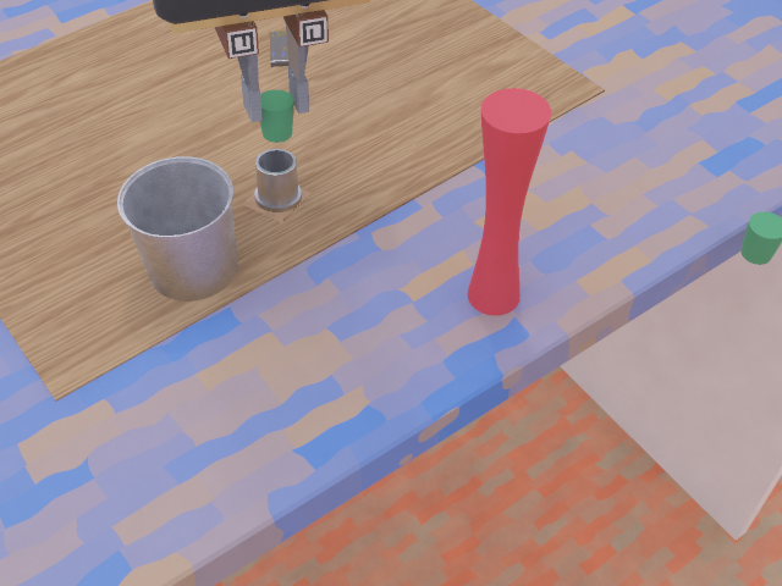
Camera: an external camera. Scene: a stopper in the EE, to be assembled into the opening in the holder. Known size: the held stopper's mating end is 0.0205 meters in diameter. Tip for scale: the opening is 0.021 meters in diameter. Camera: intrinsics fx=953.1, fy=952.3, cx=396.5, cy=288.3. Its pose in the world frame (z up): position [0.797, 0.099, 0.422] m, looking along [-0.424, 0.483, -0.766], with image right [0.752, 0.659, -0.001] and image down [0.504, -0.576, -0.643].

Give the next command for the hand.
Move the stopper 2 mm left and 13 mm to the near side. Then slide it straight in.
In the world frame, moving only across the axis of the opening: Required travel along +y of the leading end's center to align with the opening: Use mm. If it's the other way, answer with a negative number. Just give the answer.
-10
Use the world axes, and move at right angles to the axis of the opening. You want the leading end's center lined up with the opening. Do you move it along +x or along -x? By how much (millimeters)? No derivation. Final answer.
9 mm +x
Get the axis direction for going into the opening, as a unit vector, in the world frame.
[0.01, -0.07, -1.00]
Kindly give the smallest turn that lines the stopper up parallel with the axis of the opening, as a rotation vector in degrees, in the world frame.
[0, 0, 0]
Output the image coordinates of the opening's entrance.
(275, 161)
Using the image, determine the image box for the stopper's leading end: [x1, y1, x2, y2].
[262, 124, 292, 142]
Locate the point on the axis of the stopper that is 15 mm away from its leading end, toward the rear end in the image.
(276, 113)
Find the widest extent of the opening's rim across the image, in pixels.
35
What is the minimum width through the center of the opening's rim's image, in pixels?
22
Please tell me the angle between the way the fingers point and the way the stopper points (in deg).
0
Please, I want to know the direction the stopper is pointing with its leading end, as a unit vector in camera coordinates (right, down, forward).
[-0.04, 0.69, 0.72]
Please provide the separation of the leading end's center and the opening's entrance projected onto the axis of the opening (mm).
11
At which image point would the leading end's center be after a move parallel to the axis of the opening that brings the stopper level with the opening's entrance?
(278, 147)
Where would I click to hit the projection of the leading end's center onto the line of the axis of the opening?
(274, 147)
